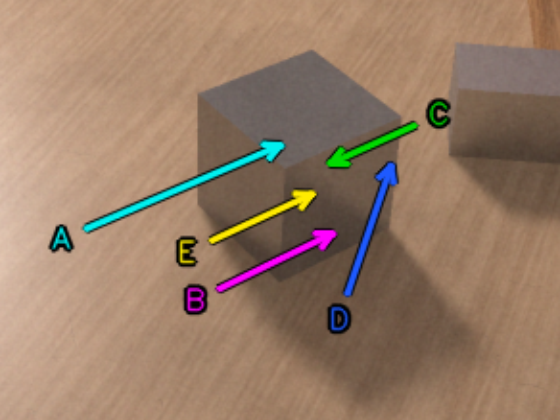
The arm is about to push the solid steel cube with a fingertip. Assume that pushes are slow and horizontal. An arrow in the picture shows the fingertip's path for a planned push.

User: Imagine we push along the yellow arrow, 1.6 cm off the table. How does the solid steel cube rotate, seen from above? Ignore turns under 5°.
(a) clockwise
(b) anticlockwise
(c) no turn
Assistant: b
